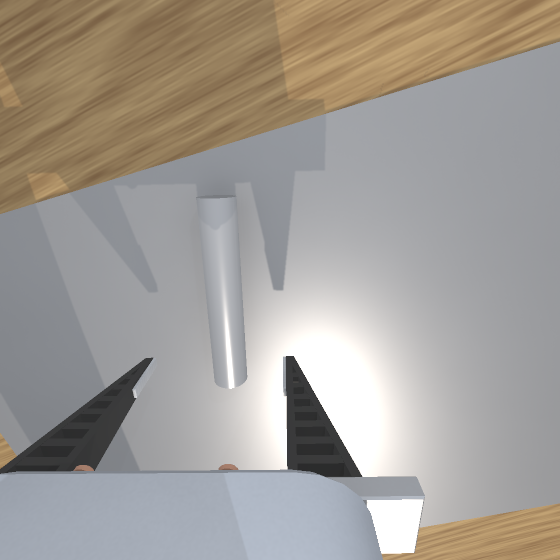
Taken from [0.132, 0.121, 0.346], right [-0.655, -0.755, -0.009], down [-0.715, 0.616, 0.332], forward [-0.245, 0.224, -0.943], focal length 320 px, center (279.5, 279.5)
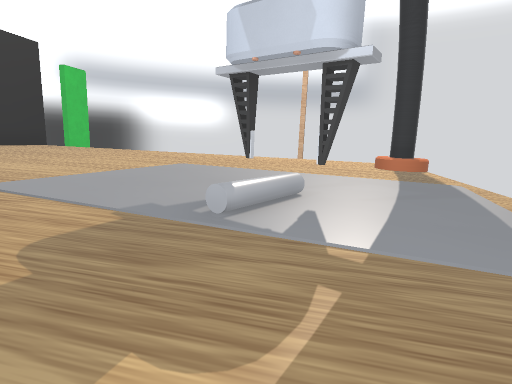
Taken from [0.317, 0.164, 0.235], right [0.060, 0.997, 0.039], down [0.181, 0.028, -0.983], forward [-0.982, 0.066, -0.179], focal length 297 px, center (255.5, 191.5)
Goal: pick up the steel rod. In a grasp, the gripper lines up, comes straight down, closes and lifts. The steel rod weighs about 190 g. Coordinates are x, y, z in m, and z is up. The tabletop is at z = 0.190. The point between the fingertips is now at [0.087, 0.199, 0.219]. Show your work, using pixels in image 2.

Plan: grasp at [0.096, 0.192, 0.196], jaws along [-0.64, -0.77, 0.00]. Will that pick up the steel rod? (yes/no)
Open fingertips: [242, 185] and [307, 196]
Their height above the table: 0.006 m
Way in: clear.
The fingers overlap it by 0.011 m from their tips.
Width at the pads: 0.017 m
Once gripped, the pads press on it head-on.
Weight: about 190 g
Center of mass: [262, 189], 0.013 m horizontally from the middle of where it's gripped
The pads can hold that.
Answer: yes
